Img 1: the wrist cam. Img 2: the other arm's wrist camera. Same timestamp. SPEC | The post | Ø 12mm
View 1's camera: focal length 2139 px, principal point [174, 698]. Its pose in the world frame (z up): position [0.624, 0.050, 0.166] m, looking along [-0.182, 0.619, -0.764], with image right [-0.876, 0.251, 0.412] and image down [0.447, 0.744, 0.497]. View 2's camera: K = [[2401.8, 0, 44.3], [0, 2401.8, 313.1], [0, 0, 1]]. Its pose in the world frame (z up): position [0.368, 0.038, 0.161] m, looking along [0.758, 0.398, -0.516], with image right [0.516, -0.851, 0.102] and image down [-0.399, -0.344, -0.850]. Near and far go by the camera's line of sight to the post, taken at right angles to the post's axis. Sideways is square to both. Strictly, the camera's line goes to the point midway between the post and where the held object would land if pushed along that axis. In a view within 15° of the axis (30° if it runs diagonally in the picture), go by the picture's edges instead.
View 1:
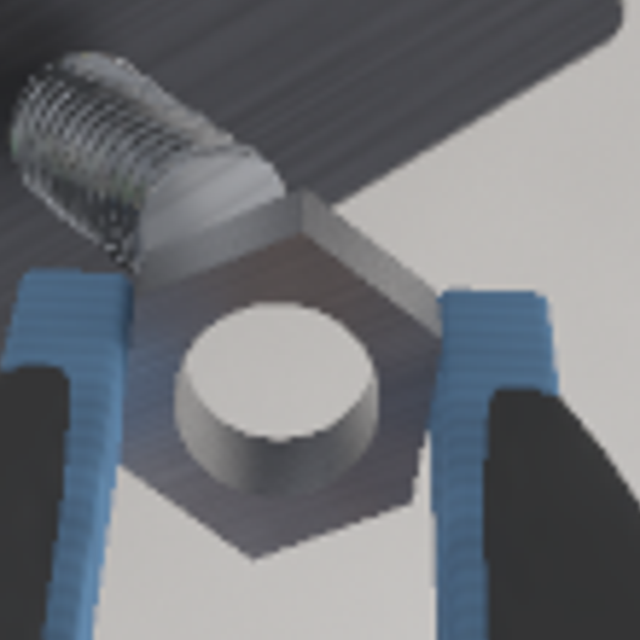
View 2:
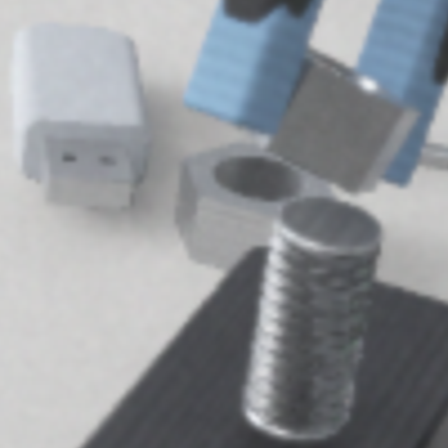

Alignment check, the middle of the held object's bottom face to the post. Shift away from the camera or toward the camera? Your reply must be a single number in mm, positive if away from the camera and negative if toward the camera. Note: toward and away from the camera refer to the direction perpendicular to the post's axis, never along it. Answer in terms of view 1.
-5
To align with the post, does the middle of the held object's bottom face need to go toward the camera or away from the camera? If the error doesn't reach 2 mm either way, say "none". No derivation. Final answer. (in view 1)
toward
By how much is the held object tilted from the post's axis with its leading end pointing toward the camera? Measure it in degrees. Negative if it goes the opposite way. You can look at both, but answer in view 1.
-24
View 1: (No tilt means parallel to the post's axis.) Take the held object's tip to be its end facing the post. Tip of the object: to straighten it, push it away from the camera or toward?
Toward
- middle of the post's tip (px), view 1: [215, 233]
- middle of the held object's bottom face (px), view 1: [279, 348]
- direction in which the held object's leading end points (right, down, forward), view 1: [0.06, -0.48, 0.88]
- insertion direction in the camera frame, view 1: [-0.41, -0.50, 0.76]
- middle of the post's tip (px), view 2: [330, 222]
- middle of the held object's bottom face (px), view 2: [286, 148]
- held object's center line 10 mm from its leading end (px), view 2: [333, 66]
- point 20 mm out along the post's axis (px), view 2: [362, 51]
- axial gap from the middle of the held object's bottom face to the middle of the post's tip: 7 mm
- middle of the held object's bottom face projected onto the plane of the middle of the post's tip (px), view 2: [276, 202]
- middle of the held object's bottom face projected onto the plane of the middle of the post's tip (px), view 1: [237, 313]
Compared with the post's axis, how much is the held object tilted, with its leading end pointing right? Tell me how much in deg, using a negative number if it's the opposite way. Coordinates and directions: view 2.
-20
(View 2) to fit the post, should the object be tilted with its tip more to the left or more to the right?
right
